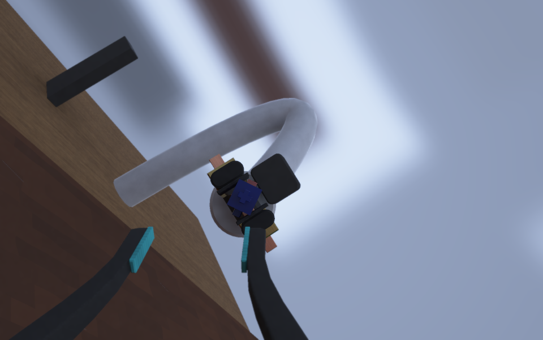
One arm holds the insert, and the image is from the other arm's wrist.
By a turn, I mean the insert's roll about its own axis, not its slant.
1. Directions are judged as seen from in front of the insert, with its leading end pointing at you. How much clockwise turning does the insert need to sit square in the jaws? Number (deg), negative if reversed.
+32
